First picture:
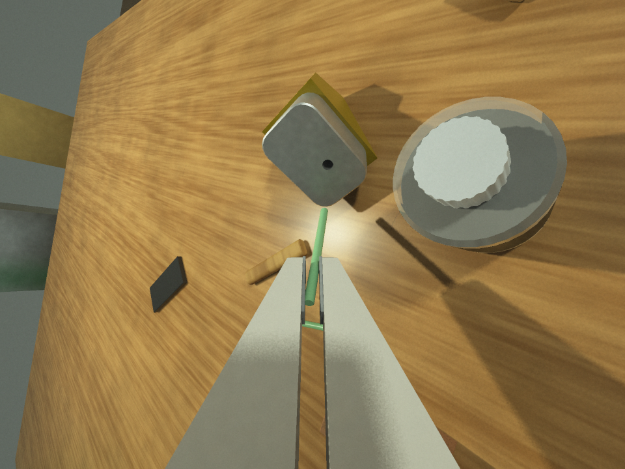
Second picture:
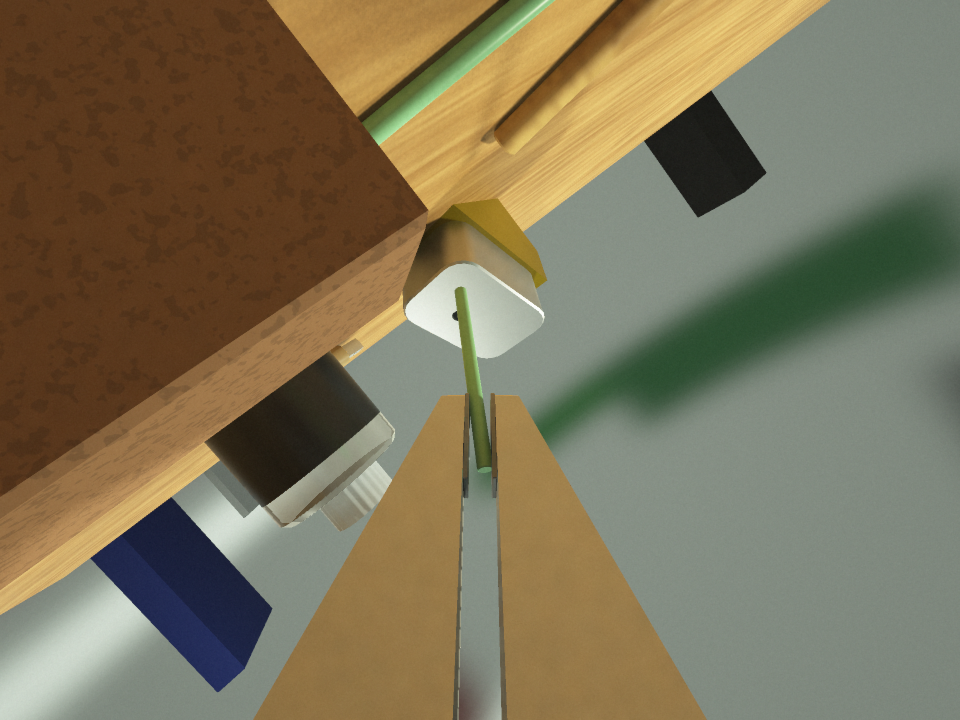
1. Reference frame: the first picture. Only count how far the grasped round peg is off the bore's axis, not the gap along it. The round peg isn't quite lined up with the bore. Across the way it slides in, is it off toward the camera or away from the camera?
away
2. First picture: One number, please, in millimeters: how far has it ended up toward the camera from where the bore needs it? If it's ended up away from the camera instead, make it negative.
-21.7 mm
